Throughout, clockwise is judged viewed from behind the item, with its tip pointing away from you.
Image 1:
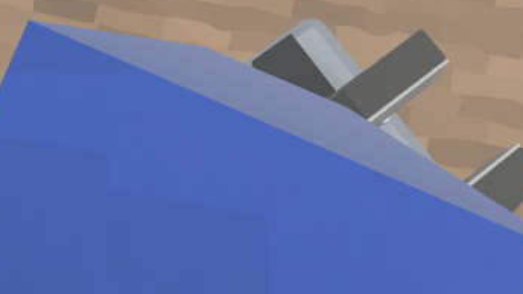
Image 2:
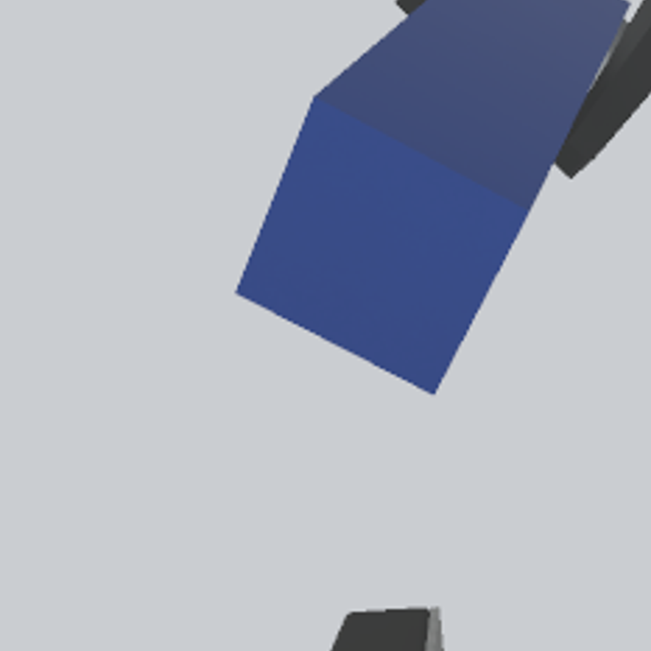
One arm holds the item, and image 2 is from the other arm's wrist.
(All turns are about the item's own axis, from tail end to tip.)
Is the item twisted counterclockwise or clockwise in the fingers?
Clockwise
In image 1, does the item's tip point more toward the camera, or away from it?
Away
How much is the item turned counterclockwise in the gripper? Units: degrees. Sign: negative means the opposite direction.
-17.7
